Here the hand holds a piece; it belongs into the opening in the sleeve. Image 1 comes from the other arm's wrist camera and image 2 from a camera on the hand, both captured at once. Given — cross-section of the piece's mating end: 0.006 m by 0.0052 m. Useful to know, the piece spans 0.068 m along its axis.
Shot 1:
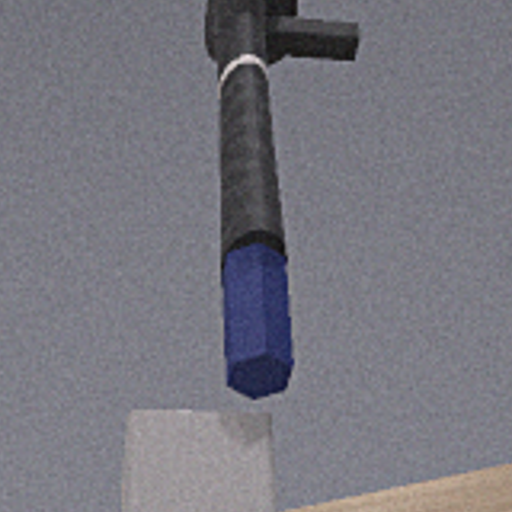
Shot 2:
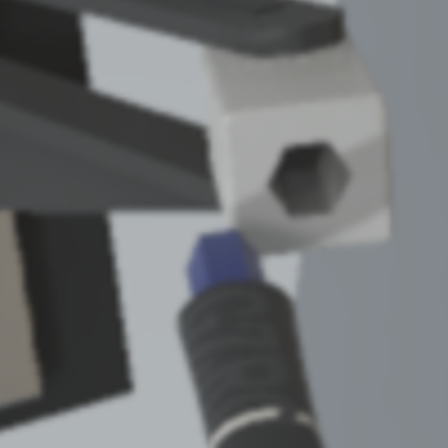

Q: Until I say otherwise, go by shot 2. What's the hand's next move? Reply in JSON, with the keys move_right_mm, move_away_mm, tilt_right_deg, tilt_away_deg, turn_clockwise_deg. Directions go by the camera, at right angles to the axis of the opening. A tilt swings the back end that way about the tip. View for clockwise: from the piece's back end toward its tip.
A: {"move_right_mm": 8.5, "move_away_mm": -3.3, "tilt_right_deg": 0, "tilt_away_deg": 0, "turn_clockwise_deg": 4}
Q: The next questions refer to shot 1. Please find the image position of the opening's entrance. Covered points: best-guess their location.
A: [193, 458]
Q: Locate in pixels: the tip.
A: [259, 377]
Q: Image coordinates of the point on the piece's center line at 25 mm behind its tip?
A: [248, 177]
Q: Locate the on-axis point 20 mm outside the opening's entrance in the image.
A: [189, 294]
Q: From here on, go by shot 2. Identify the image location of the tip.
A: [222, 260]
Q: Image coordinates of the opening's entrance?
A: [309, 179]
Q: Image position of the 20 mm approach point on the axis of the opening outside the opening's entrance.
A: [340, 260]
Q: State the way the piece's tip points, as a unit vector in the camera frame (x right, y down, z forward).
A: [-0.02, -0.45, 0.89]
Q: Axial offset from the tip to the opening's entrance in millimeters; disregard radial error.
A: 2 mm
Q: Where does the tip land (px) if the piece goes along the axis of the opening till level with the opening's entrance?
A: [219, 250]
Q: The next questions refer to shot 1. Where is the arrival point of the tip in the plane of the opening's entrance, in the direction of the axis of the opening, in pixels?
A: [261, 399]
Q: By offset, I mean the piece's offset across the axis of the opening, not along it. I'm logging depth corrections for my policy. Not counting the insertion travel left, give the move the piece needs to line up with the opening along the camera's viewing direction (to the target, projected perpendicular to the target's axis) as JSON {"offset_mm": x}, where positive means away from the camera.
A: {"offset_mm": 7}
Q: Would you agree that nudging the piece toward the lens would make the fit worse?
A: Yes
